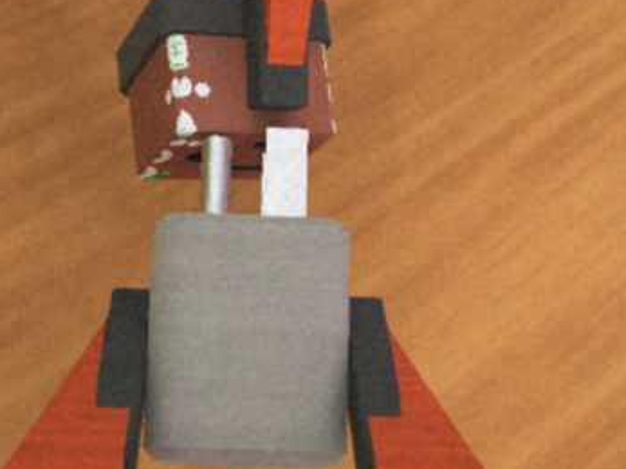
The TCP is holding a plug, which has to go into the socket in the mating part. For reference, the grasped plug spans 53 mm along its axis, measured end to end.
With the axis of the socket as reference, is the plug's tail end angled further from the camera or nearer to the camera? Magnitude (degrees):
1° nearer

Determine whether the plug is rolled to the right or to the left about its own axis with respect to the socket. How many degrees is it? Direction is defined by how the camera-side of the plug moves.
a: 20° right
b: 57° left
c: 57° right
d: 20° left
d

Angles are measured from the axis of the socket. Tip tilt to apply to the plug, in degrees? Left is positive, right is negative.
+8°

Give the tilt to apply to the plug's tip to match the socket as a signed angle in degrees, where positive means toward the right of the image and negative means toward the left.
-8°

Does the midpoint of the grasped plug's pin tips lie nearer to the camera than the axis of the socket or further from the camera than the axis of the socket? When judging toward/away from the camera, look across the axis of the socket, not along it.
nearer
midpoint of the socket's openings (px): (233, 157)
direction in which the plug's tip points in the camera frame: [0.03, -0.98, 0.19]
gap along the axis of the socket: 2 mm
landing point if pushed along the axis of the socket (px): (251, 129)
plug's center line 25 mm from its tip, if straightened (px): (271, 289)
